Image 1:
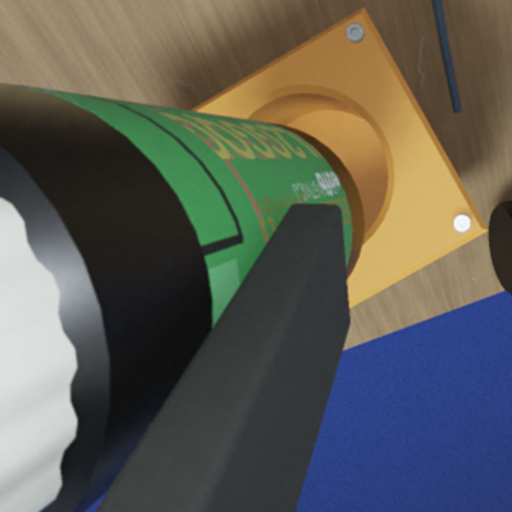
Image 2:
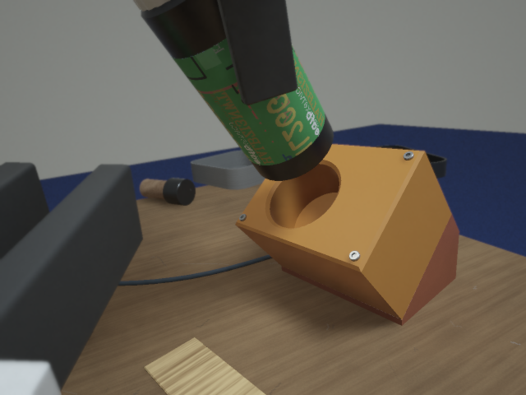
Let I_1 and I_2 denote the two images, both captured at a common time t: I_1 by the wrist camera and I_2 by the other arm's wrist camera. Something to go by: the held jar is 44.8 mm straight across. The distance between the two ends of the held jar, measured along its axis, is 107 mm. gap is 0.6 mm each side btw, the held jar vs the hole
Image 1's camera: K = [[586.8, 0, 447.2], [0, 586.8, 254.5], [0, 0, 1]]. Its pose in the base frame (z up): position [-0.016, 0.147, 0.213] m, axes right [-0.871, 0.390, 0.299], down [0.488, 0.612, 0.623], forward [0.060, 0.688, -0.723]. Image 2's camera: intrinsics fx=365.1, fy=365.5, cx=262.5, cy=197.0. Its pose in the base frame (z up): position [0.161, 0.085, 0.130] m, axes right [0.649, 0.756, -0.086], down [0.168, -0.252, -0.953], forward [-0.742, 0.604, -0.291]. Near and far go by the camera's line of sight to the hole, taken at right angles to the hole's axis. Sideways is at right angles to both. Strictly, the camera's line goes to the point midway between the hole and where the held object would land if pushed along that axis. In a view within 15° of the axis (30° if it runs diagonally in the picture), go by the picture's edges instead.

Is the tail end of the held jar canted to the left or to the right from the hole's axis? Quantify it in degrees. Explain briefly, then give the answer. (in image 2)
Leading end at [294, 150]
50 mm back along its center line: [247, 73]
If it were straight, that would be at [239, 77]
The difference has a component of 8.7 px to the right
At about 2.28 px/mm, that's 8.7 / 2.28 = 3.8 mm
Its tail end leans asin(3.8 / 50) = 4° that way, so its leading end points to the left
Final answer: 4° right

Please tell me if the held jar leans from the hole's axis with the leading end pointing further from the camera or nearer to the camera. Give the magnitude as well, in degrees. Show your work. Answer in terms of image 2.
If it were straight, the held jar would be seen about 55° from end-on
It's seen about 52° from end-on
Its tail end leans 55 - 52 = 3° nearer to the camera, so its leading end points further from the camera
Final answer: 3° further

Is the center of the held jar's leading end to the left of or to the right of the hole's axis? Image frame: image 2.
Right
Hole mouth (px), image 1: [305, 176]
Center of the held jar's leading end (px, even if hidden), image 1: [272, 221]
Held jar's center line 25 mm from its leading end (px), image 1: [224, 235]
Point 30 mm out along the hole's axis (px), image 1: [270, 170]
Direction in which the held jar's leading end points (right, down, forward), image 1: [0.08, -0.17, 0.98]
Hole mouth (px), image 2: [301, 192]
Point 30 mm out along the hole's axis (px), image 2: [273, 159]
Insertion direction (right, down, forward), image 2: [0.55, 0.57, 0.61]
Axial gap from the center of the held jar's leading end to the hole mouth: 27.2 mm
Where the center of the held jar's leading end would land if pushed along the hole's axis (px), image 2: [317, 180]
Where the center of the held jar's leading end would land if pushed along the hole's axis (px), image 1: [302, 218]

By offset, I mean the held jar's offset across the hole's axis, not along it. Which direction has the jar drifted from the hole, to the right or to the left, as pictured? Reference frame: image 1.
It has drifted to the left.

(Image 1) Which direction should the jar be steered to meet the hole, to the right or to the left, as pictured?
It should be steered to the right.
